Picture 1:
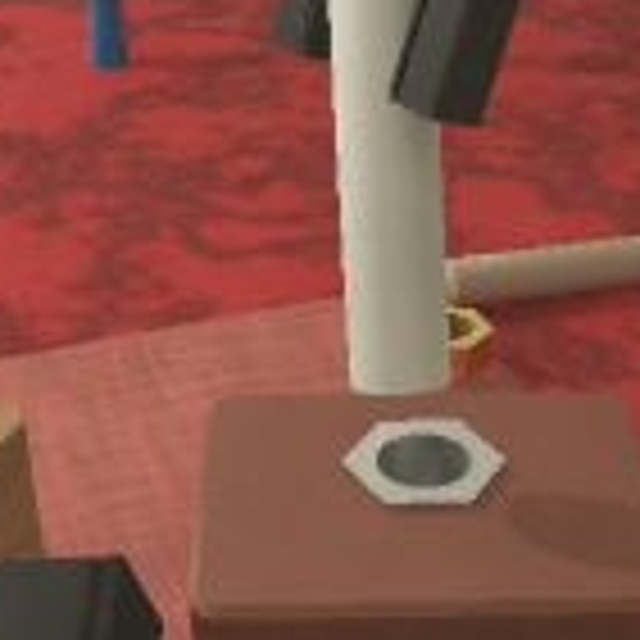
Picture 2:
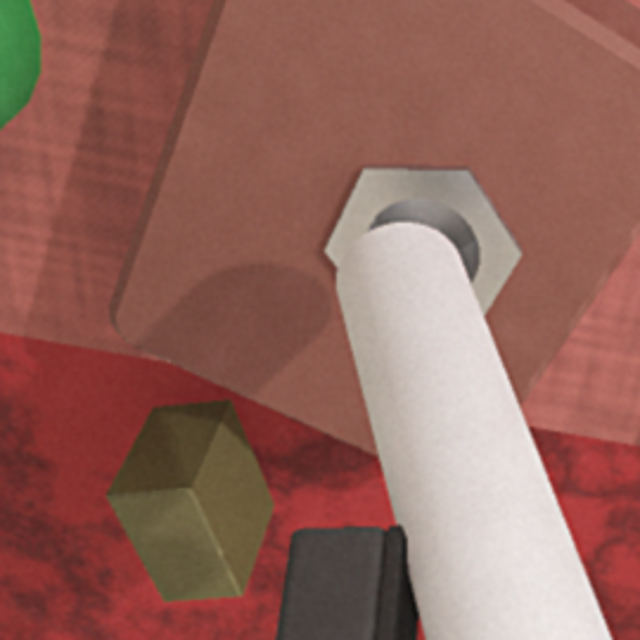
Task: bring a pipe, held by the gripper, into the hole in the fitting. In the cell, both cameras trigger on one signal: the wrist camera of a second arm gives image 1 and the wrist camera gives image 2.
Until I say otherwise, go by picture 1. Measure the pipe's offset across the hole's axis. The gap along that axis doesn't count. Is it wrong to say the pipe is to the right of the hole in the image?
Yes
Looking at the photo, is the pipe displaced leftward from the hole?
Yes
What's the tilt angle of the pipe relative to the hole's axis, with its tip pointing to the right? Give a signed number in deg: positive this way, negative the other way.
5.2
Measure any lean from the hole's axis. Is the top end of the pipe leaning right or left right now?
Left
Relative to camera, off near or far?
Near
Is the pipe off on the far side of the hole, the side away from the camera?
No
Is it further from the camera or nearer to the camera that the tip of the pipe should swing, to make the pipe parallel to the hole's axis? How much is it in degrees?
Further, 18.2°
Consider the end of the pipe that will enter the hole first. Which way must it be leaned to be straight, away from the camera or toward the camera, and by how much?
Away from the camera, 18.2°
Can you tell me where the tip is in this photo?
[401, 382]
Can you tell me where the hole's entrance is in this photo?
[423, 460]
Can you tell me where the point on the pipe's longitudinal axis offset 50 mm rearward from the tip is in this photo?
[386, 107]
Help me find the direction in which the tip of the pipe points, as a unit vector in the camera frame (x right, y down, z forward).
[0.03, 0.94, 0.35]
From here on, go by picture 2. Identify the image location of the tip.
[400, 279]
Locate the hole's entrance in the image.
[423, 252]
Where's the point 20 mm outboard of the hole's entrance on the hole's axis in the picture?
[406, 317]
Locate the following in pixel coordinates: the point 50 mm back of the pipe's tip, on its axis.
[481, 528]
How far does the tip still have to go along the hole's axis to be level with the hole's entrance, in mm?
19.5 mm
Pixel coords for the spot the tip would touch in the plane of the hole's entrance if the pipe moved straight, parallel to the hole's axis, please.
[417, 217]
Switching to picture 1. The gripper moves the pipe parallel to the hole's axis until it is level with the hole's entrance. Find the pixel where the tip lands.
[398, 470]
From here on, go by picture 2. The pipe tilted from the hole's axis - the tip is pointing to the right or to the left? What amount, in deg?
Left, 18.9°
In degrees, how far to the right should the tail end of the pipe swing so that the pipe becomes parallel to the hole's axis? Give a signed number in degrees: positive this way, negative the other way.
-18.9
